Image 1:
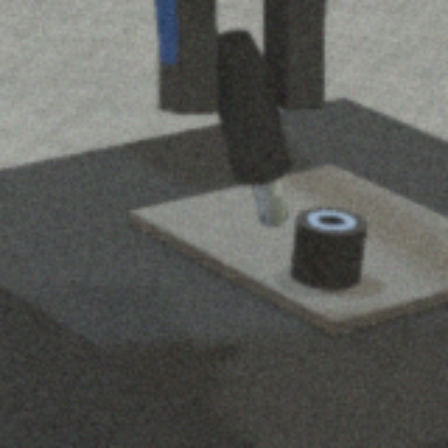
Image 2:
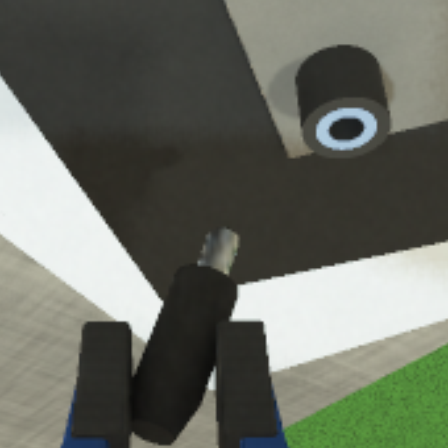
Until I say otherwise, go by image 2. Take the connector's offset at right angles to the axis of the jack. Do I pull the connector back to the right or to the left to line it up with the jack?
right

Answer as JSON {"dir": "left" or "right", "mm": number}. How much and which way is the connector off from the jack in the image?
{"dir": "left", "mm": 21.6}

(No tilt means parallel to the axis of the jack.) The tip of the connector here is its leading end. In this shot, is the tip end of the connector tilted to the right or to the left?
It's tilted to the right.

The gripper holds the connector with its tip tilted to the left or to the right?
The tip is tilted to the right.

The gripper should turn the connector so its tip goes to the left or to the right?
So the tip goes to the left.

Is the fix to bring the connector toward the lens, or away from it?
Toward the lens, 14.2 mm.

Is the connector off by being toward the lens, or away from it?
Away from the lens, 14.2 mm.
